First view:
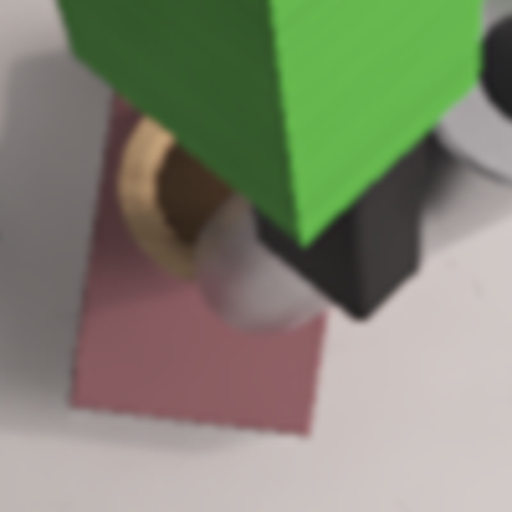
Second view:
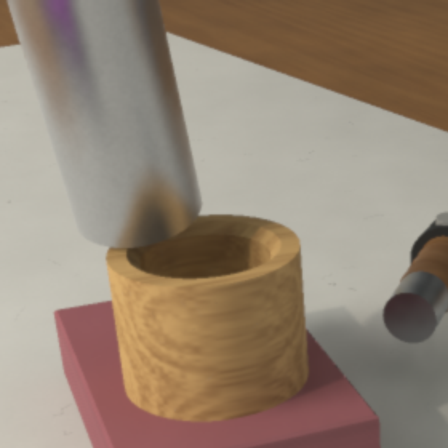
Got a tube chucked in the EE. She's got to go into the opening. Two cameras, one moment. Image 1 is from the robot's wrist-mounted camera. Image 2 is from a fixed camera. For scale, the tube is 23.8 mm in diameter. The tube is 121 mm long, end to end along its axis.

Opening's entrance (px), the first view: [222, 184]
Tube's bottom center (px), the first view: [262, 265]
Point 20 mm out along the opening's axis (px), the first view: [224, 181]
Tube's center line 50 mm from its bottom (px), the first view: [339, 208]
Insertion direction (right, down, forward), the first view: [-0.24, -0.19, 0.95]
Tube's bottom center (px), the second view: [139, 210]
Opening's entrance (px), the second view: [204, 248]
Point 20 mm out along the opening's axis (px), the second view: [193, 142]
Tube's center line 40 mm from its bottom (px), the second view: [87, 10]
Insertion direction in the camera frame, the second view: [0.00, 0.88, 0.48]
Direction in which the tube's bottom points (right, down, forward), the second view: [0.04, 0.73, 0.68]
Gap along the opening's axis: 4.5 mm
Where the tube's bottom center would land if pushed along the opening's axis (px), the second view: [141, 232]
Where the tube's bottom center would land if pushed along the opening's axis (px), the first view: [261, 264]
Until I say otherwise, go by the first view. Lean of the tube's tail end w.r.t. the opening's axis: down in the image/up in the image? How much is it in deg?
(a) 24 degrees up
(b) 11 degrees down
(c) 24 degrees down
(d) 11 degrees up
d
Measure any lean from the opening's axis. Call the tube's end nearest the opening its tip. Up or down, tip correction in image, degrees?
Up 11°
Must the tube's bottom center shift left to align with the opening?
Yes
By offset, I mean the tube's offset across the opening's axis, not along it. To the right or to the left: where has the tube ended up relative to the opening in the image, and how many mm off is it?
To the right, 6.5 mm
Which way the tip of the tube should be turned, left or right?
It should be turned to the right.
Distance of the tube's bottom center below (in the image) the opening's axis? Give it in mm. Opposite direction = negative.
14.1
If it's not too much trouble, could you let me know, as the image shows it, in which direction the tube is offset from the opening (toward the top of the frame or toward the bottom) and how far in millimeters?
Toward the bottom of the frame, 14.1 mm
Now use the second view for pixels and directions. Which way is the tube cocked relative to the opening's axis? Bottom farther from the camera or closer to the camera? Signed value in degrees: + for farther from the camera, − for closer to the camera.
13
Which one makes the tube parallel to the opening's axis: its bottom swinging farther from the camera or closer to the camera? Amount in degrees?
Closer, 13 degrees
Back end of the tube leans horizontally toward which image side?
Left
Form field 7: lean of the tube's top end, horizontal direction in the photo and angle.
Left, 6°
